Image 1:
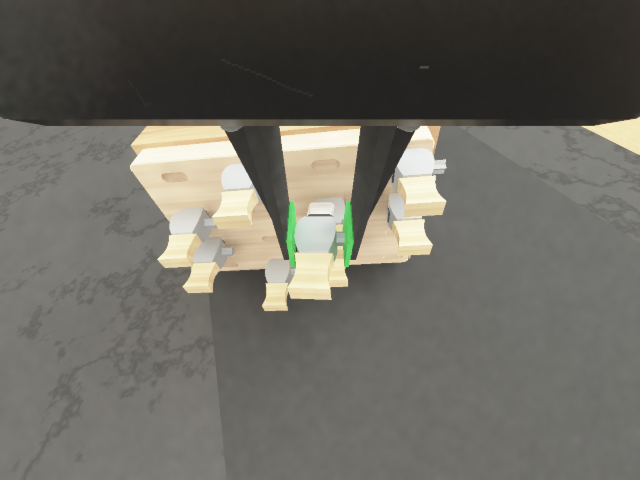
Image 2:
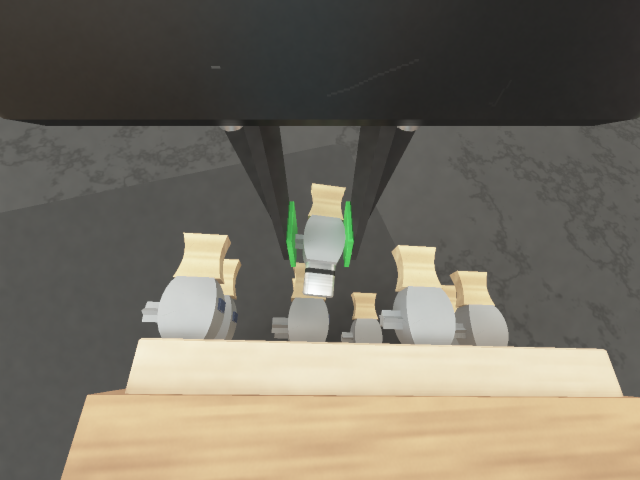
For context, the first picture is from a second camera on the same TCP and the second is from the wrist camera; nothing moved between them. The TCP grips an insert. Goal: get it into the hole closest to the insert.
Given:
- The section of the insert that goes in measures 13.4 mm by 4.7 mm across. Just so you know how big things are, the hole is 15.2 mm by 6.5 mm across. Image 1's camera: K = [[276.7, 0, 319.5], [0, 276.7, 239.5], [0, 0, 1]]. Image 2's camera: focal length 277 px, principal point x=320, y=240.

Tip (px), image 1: x=321, y=205
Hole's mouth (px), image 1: x=325, y=164
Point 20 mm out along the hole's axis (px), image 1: x=325, y=188
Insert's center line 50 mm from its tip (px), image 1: x=310, y=286
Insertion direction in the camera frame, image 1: [0.02, -0.76, 0.65]
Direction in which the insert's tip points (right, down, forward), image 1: [0.09, -0.74, 0.67]
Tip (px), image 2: x=317, y=295
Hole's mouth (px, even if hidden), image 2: x=311, y=343
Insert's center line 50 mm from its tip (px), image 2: x=327, y=195
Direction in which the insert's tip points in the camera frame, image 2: [-0.09, 0.92, -0.38]
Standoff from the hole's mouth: 20.0 mm
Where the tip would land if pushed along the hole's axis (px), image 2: x=316, y=345
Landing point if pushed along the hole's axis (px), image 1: x=322, y=181
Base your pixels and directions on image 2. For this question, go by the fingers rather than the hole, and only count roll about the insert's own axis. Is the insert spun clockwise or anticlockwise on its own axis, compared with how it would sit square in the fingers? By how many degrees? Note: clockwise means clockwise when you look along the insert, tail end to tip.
Anticlockwise, 5°
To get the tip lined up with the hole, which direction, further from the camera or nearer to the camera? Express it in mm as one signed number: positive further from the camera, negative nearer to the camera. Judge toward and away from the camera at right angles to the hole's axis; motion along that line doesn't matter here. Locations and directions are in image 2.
-11.2
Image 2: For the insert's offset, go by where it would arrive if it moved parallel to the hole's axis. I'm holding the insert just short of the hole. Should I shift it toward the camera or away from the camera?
I should shift it toward the camera.
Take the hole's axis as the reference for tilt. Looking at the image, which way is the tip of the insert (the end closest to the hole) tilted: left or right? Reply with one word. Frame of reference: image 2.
left
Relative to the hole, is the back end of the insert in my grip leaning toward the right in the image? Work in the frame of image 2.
Yes
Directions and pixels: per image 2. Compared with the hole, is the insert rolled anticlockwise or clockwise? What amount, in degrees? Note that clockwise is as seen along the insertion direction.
Clockwise, 1°
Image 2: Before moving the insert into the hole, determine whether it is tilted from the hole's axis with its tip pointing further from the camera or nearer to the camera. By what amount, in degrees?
Further, 2°
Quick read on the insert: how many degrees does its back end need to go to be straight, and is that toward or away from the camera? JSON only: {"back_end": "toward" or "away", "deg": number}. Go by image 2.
{"back_end": "away", "deg": 2}
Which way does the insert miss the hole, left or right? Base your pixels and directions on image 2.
right
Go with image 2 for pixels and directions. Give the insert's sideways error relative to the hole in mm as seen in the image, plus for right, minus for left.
+2.0 mm
